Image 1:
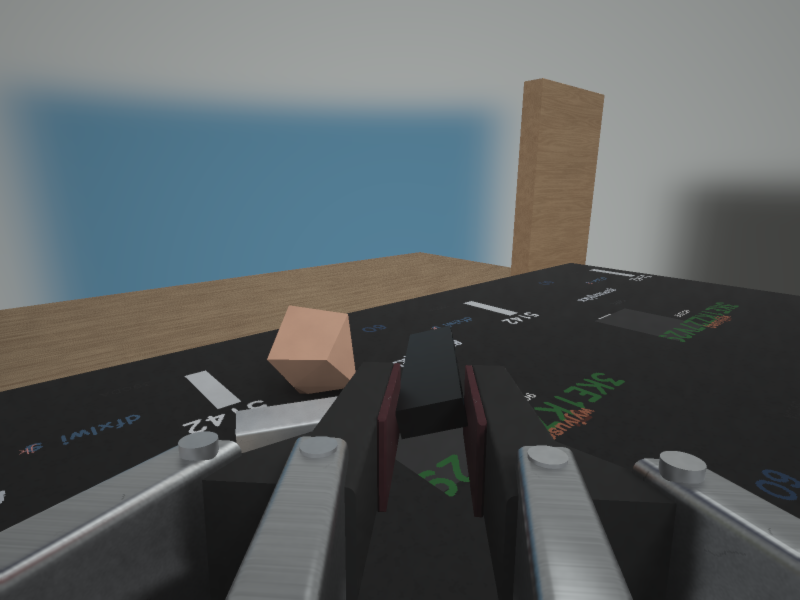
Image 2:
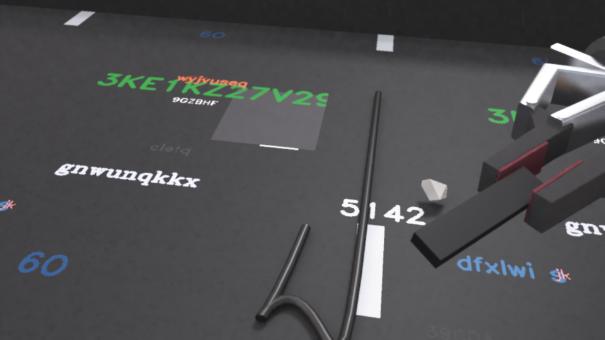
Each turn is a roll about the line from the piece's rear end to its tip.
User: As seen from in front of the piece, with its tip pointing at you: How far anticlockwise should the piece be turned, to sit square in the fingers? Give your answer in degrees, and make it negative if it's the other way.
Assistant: 14
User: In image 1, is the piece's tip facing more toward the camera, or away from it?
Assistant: Away
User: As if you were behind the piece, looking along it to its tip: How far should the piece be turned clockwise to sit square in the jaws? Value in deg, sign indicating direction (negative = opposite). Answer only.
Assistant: 14
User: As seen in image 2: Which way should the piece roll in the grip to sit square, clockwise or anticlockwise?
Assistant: Anticlockwise
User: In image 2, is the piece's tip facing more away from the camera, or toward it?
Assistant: Toward
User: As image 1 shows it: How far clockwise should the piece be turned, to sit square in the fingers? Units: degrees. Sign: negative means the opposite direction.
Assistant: 14
